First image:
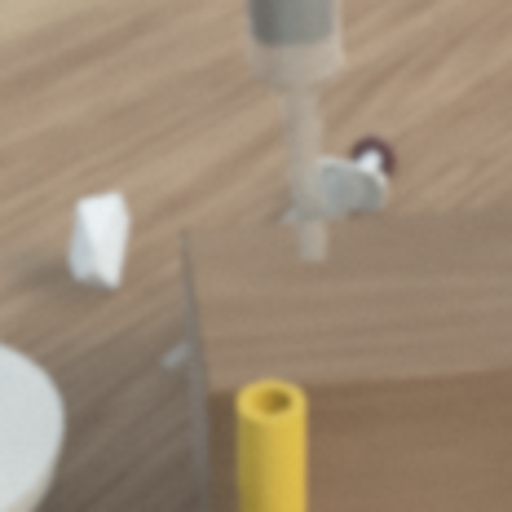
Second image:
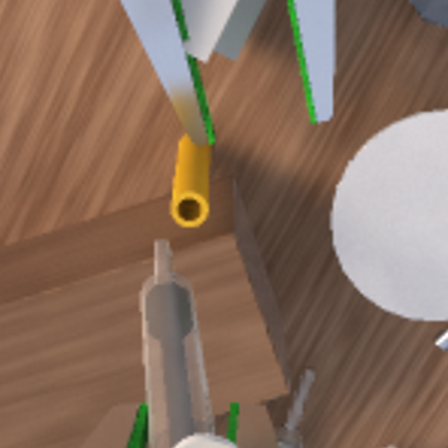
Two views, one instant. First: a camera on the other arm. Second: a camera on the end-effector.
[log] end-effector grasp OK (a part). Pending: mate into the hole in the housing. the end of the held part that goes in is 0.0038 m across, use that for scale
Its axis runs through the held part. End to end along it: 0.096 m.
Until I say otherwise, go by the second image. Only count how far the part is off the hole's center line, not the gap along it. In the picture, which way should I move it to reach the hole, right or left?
right
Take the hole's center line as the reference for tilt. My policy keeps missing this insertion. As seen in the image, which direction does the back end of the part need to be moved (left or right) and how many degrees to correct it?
Left, 5 degrees
